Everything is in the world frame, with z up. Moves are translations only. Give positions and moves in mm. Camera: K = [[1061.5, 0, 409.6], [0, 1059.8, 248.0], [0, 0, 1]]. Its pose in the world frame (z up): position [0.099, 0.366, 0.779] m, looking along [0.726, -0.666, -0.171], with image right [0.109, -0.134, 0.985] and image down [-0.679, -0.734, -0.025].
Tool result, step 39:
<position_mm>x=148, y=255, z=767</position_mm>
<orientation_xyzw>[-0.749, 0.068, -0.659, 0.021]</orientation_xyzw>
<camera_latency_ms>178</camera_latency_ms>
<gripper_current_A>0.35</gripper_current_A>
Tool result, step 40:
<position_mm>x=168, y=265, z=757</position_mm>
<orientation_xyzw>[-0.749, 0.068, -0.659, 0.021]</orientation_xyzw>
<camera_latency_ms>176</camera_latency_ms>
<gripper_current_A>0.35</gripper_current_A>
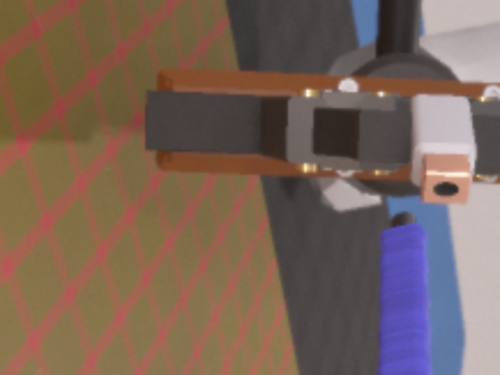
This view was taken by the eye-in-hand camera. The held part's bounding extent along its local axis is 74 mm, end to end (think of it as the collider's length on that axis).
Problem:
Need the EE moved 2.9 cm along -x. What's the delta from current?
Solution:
x=-29, y=0, z=0
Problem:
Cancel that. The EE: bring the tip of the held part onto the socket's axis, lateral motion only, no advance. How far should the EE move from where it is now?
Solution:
x=1, y=-16, z=7
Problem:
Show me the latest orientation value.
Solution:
[-0.749, 0.068, -0.659, 0.021]
